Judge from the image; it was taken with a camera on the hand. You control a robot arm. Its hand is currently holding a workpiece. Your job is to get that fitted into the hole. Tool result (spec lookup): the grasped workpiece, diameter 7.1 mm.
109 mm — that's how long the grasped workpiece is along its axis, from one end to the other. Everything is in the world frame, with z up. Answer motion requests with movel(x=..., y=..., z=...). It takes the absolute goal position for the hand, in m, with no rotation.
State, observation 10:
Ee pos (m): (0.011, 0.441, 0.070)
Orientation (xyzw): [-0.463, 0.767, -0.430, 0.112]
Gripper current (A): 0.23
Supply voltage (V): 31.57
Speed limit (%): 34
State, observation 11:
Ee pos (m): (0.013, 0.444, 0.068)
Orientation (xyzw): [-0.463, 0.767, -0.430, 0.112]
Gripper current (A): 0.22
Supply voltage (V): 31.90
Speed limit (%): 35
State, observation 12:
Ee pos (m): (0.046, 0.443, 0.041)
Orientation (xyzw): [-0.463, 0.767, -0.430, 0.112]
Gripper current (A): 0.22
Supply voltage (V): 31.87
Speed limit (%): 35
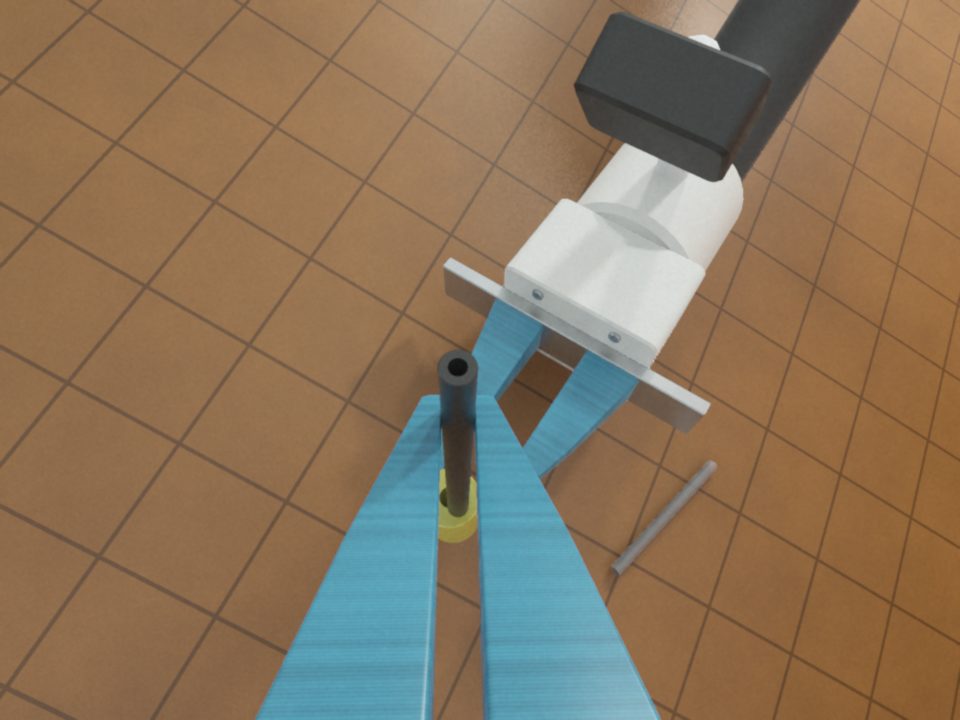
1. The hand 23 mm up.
movel(x=0.046, y=0.443, z=0.064)
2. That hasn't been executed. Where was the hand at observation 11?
(0.013, 0.444, 0.068)
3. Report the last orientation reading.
[-0.463, 0.767, -0.430, 0.112]
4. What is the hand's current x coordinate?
0.046
